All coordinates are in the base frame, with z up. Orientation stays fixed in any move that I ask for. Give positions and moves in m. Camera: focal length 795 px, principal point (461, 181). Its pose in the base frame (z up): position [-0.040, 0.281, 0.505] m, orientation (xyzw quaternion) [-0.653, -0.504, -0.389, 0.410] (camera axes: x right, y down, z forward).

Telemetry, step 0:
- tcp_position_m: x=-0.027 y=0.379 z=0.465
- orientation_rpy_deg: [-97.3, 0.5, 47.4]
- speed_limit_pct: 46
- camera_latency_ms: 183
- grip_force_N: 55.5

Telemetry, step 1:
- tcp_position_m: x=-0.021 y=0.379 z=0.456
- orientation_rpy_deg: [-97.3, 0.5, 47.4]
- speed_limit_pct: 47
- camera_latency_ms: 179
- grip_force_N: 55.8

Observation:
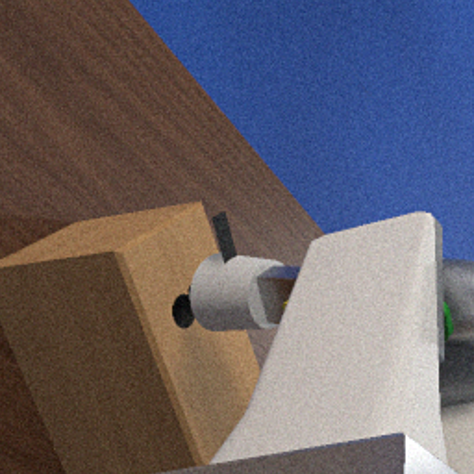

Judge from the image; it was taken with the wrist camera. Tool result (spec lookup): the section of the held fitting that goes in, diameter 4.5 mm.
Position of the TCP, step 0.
x=-0.027 y=0.379 z=0.465

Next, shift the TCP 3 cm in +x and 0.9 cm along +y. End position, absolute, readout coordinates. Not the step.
x=0.009 y=0.388 z=0.456

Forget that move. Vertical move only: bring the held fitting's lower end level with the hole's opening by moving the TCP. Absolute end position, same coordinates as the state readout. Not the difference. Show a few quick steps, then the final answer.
Now at x=-0.021 y=0.379 z=0.456
Move by x=0.000 y=0.000 z=-0.004
x: -0.021 + 0.000 = -0.021
y: 0.379 + 0.000 = 0.379
z: 0.456 - 0.004 = 0.452
Final answer: x=-0.021 y=0.379 z=0.452
